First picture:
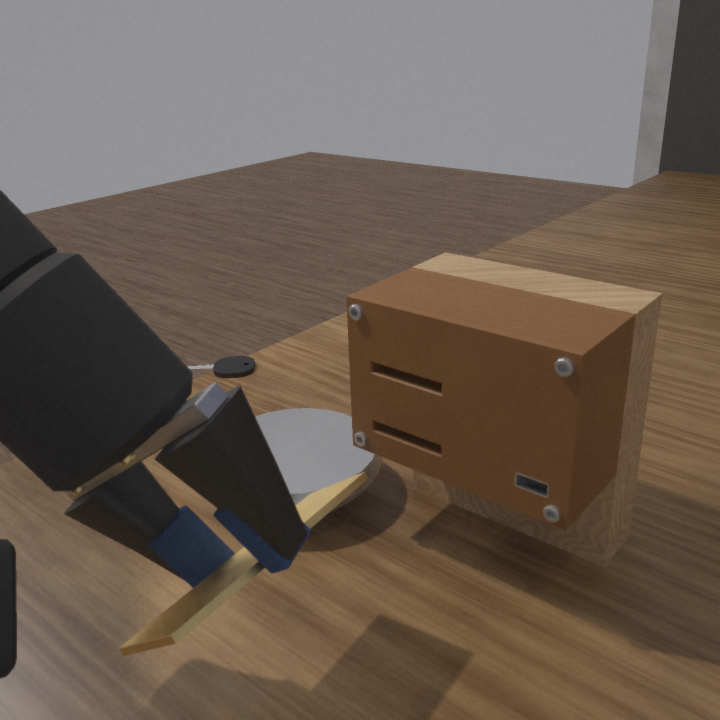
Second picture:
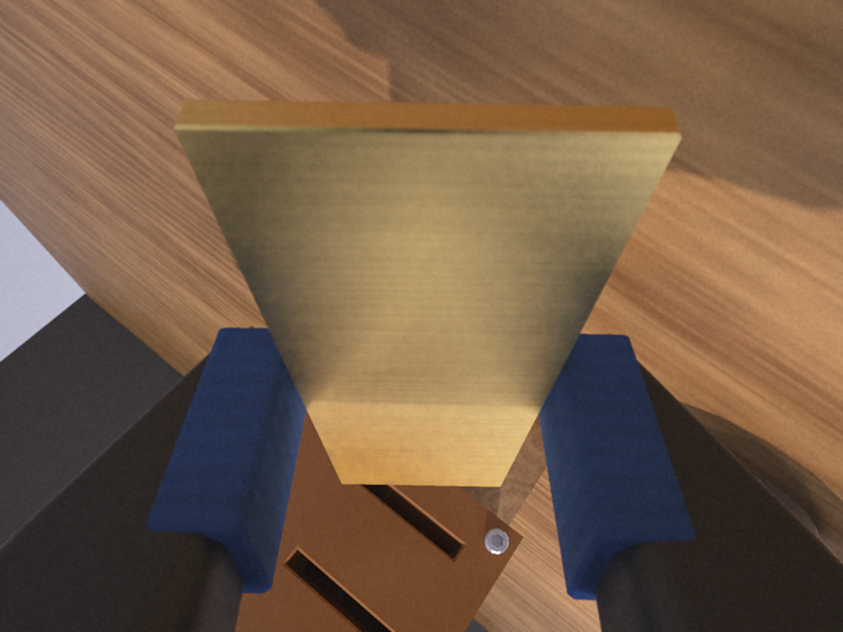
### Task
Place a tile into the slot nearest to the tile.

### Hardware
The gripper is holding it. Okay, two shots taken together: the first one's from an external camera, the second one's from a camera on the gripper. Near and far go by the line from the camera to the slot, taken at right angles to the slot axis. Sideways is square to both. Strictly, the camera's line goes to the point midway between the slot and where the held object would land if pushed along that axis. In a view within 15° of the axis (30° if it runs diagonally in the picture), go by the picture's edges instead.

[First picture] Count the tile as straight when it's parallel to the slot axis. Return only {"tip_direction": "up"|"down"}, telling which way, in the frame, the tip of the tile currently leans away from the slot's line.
{"tip_direction": "up"}

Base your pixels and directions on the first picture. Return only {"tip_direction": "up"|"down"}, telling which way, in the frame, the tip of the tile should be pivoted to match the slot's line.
{"tip_direction": "down"}

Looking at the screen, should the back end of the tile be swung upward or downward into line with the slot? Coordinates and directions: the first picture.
upward

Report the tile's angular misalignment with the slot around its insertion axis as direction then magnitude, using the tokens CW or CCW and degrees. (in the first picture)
CCW 35.9

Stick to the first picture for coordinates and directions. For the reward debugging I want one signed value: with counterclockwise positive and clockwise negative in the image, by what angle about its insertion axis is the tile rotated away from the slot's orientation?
35.9°

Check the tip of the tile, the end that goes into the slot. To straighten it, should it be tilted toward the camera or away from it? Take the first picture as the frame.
Toward the camera

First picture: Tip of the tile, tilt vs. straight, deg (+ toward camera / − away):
-3.7°

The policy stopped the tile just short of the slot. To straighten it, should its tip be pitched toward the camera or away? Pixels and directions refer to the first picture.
Its tip should be pitched toward the camera.
